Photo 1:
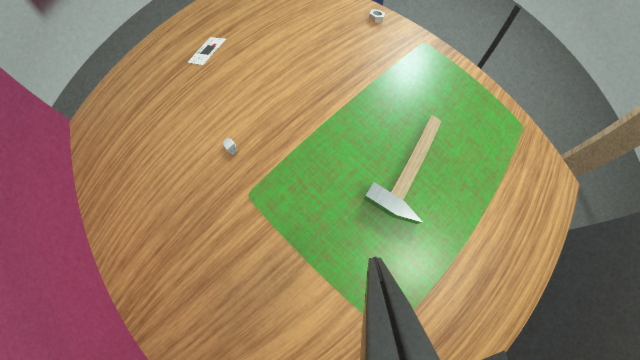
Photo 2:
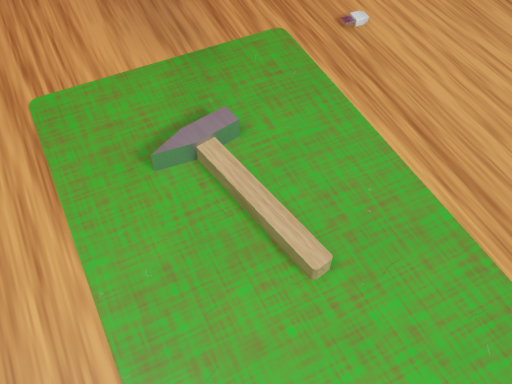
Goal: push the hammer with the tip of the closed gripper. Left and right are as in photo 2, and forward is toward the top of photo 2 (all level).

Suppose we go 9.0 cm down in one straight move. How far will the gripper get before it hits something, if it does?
All the way
